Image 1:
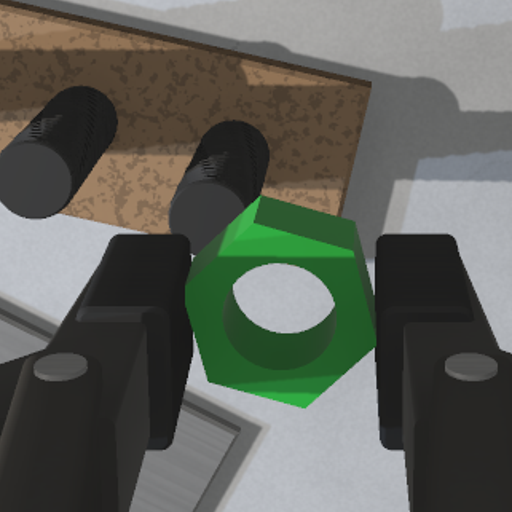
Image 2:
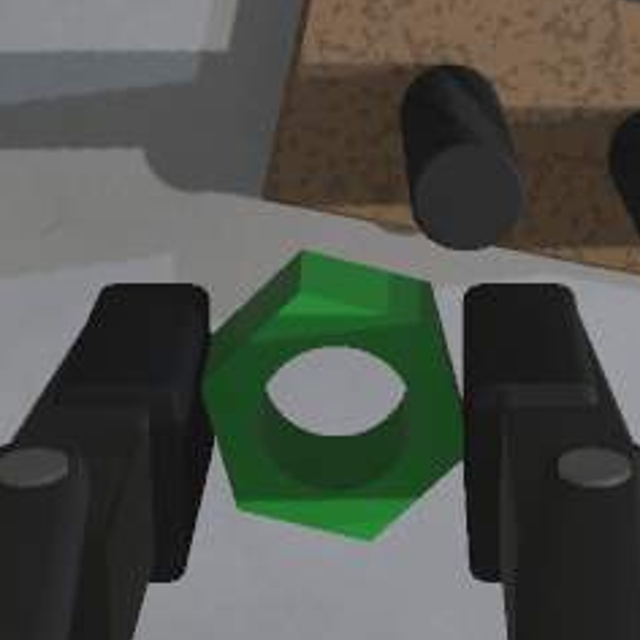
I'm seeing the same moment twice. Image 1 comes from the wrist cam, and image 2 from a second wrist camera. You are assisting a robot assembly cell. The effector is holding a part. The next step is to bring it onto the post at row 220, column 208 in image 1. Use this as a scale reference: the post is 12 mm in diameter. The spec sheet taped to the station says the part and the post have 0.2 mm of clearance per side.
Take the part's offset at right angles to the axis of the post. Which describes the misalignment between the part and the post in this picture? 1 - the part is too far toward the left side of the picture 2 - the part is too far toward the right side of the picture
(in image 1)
2
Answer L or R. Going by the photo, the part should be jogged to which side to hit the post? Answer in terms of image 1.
L
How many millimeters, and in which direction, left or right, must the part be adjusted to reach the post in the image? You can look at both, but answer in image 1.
11.6 mm, left
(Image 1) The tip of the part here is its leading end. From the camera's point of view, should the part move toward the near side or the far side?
Toward the far side.
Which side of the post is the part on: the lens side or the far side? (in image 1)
the lens side
